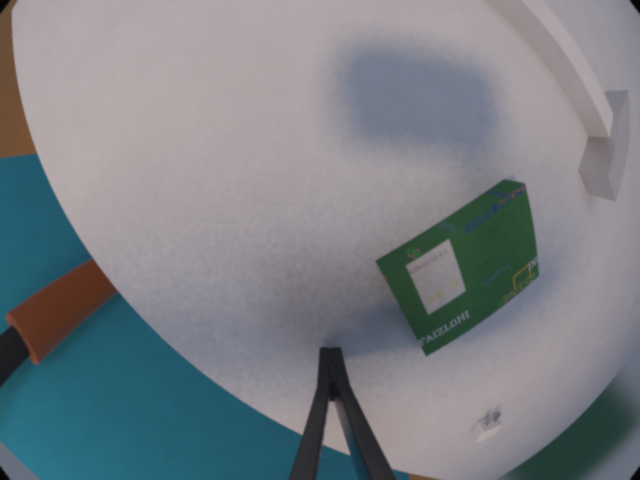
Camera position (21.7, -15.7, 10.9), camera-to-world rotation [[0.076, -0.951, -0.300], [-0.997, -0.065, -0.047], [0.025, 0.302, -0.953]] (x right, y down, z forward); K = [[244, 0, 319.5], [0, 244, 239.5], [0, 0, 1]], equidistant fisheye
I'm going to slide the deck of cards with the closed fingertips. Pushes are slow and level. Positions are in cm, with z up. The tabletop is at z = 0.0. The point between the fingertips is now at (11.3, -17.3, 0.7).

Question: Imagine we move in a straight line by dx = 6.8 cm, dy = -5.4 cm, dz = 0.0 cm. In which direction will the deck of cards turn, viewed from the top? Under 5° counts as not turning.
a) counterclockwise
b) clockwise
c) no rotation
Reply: b

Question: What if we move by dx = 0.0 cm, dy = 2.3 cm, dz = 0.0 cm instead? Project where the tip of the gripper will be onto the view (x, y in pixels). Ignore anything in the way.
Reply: (290, 356)

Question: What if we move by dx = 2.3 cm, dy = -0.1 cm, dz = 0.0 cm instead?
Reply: (335, 329)
